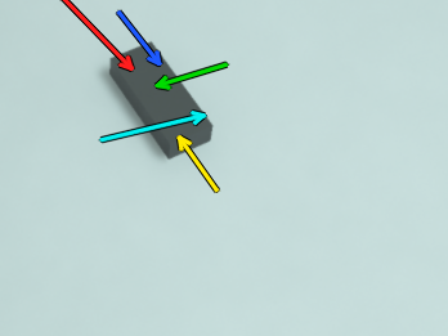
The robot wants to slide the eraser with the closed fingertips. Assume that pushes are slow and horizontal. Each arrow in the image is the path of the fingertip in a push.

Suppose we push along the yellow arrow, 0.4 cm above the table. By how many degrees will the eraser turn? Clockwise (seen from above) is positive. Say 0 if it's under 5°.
0
